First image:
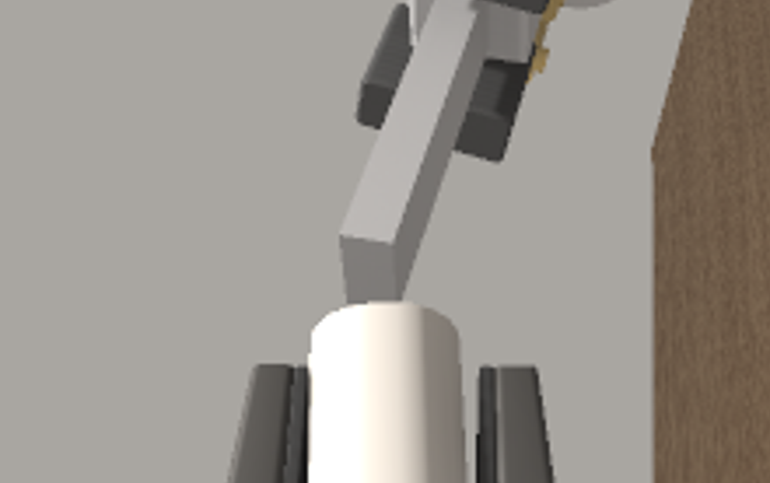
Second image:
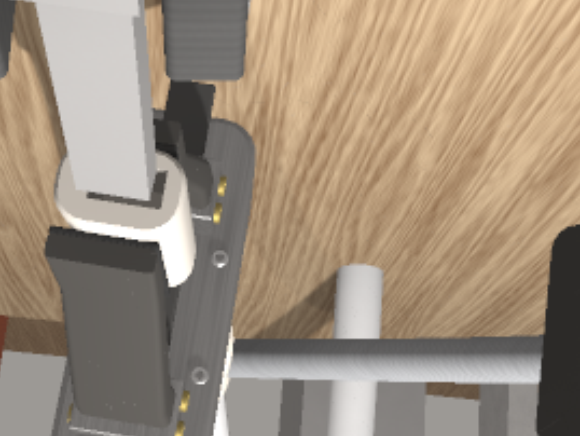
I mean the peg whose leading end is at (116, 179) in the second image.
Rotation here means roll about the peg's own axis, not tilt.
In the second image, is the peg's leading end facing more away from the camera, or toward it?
away
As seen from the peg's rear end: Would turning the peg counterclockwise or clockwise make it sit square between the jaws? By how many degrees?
counterclockwise, 10 deg
